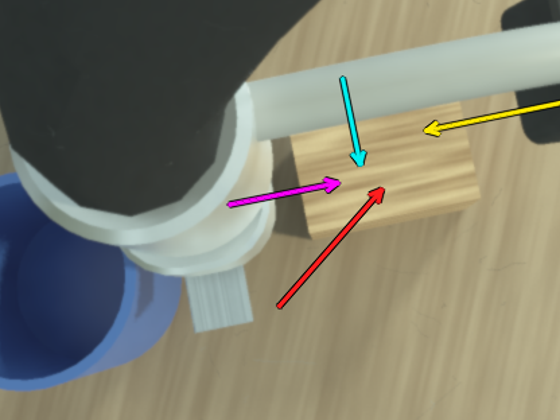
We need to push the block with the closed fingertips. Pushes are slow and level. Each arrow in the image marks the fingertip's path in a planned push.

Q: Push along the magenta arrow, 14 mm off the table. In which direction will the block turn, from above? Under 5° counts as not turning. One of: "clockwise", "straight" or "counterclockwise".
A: straight
